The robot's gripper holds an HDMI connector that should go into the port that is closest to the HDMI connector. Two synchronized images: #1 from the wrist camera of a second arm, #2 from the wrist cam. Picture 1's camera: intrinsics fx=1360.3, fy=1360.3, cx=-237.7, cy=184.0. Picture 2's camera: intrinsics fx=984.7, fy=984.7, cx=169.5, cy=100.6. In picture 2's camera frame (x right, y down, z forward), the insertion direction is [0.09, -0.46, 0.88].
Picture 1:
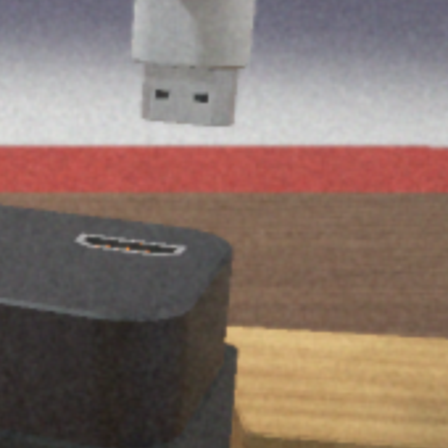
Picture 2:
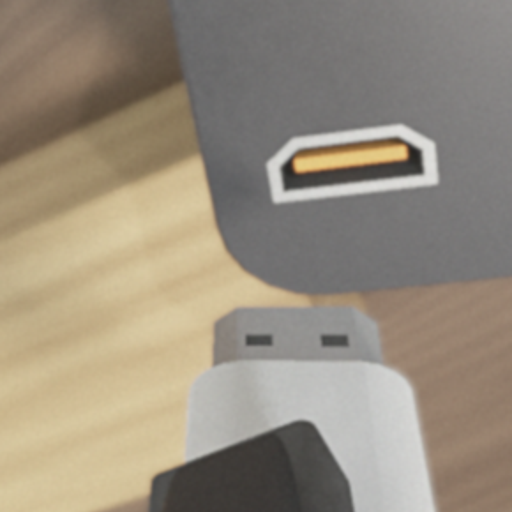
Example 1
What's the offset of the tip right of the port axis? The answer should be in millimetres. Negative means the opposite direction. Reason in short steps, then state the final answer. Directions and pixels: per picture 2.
Tip at [294, 323], port at [350, 162]
Gap along the axis ≈ 20.3 mm
Pushed straight in, it lands at [289, 195]
Its miss has a component of 64.1 px left
Scale that way ≈ 9.77 px/mm
Offset = 64.1 / 9.77 = 6.6 mm
Answer: -6.6

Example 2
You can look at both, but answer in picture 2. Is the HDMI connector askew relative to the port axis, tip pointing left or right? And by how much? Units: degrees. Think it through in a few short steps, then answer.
Tip at [294, 323]
10 mm back along its center line: [299, 414]
If it were straight, that would be at [297, 409]
The difference has a component of 1.3 px right
At about 12.93 px/mm, that's 1.3 / 12.93 = 0.1 mm
Its tail end leans asin(0.1 / 10) = 1° that way, so its tip points left
Answer: left, 1°

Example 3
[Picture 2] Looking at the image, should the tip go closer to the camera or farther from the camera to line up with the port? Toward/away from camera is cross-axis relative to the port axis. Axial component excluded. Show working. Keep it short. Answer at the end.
Picture 2: tip at [294, 323], port at [350, 162]
Picture 1: tip at [184, 122], port at [128, 245]
Let g be the gap along the axis, d the offset away from picture 2's camera, and s the offset to the right in picture 2
s ≈ -6.6 mm
In picture 2 it looks 13.1 mm out along the axis: 0.52 g + 0.85 d + 0.05 s = 13.1
In picture 1 it looks 20.0 mm out along the axis: 0.97 g + 0.25 d + 0.07 s = 20.0
Solving: g = 20.2 mm, d = 3.4 mm
Answer: closer

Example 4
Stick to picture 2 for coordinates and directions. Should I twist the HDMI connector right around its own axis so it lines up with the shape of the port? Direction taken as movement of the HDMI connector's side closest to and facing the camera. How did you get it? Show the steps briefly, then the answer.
Across its tip, its midline runs from [213, 323] to [376, 324]
Matched to the port, that would run from [214, 331] to [376, 315]
So it's rolled about 8° right
Answer: no
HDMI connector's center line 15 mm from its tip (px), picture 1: [192, 26]
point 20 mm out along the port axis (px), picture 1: [136, 123]
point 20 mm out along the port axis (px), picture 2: [368, 285]
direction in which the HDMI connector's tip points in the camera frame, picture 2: [0.07, -0.52, 0.85]
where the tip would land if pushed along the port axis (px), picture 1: [175, 246]

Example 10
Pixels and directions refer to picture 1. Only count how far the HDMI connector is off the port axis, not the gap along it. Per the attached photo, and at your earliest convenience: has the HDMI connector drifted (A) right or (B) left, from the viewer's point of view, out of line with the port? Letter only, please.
A
